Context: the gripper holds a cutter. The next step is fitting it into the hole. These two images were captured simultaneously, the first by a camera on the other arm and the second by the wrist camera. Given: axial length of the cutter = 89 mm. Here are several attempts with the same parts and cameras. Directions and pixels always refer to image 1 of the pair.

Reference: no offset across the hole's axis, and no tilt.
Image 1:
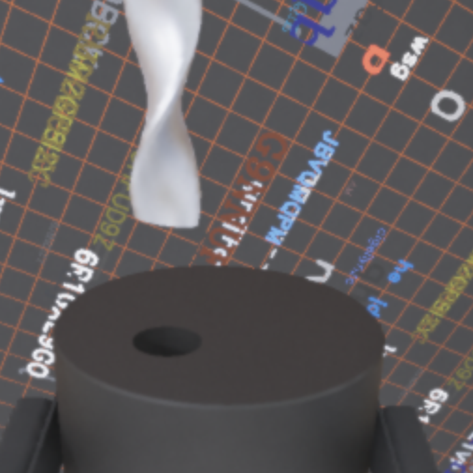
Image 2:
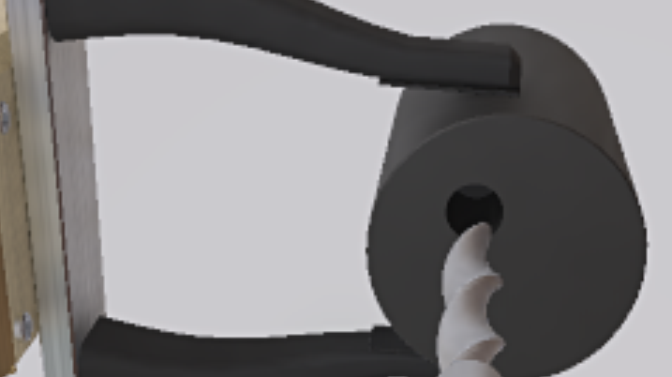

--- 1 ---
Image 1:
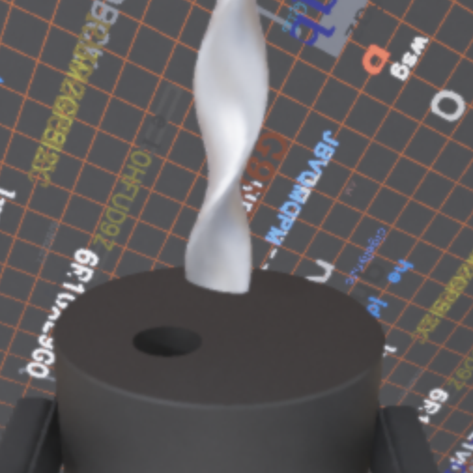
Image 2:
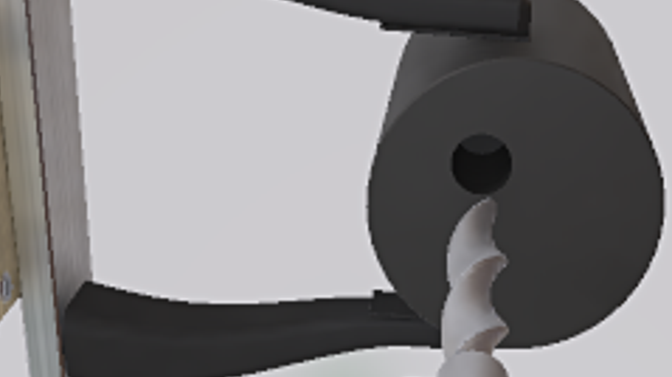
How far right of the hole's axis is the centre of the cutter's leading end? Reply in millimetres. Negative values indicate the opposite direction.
6.4

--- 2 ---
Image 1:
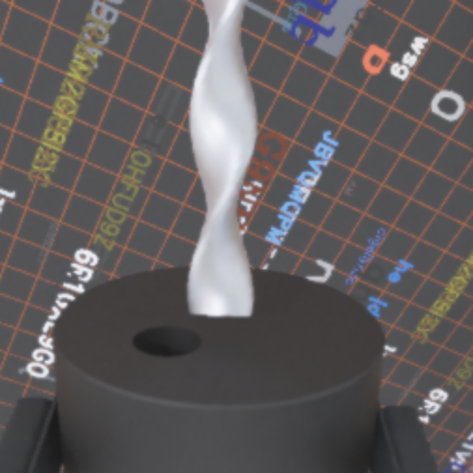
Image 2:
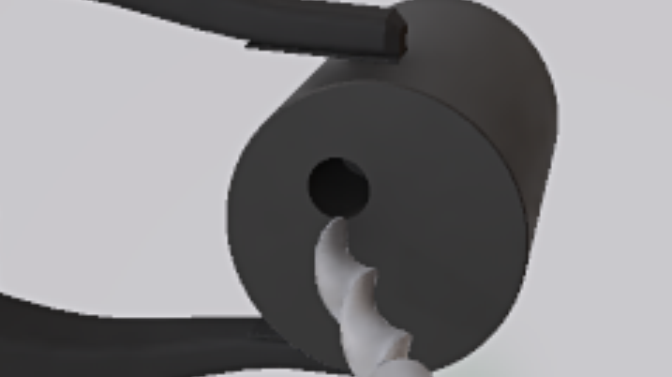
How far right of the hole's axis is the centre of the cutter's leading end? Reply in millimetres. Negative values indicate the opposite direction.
6.9

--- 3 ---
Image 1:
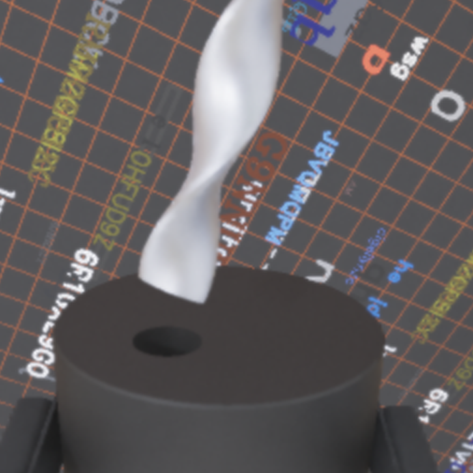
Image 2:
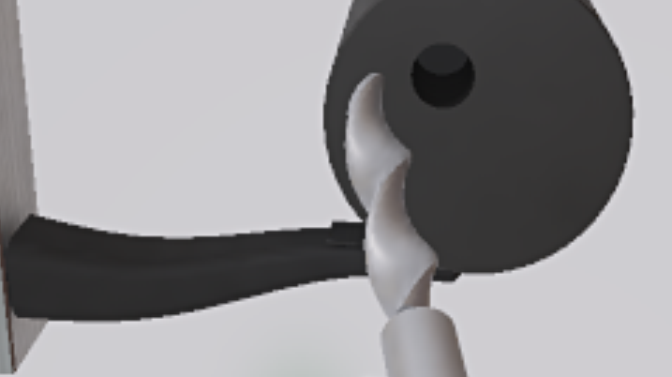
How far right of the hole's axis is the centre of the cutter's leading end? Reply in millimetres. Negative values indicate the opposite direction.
0.5
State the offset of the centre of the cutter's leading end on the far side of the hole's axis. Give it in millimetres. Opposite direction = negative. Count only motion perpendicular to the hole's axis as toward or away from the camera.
-10.6

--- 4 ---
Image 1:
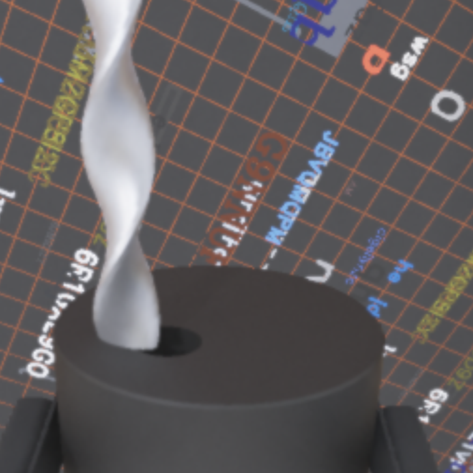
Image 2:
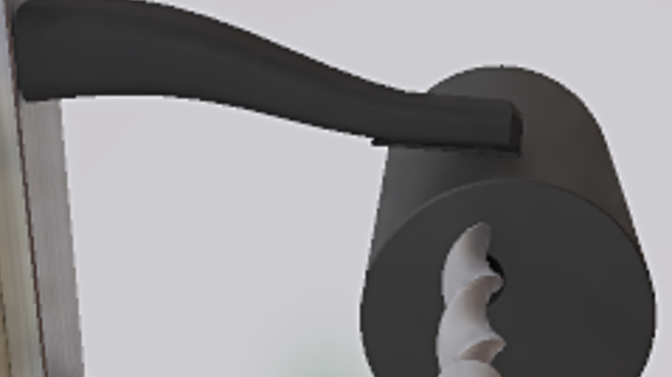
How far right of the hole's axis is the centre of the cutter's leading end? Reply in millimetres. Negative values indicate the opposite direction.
-5.2
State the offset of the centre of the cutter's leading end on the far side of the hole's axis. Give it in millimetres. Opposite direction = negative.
0.0

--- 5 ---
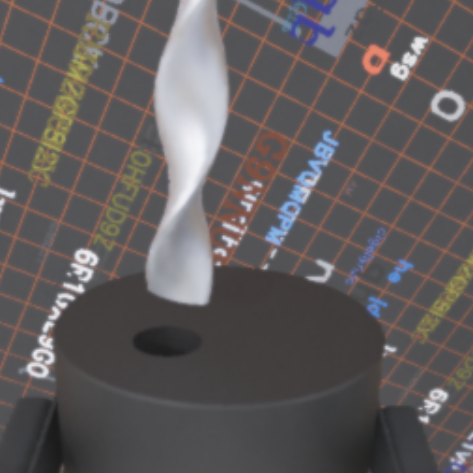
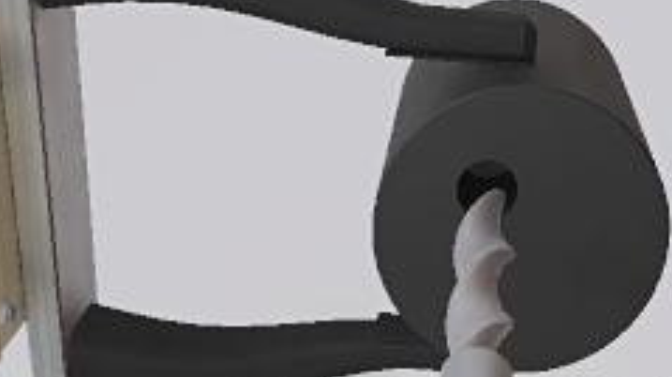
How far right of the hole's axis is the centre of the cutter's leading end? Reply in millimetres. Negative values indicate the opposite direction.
1.4
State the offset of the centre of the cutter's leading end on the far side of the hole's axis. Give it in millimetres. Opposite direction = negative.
0.0
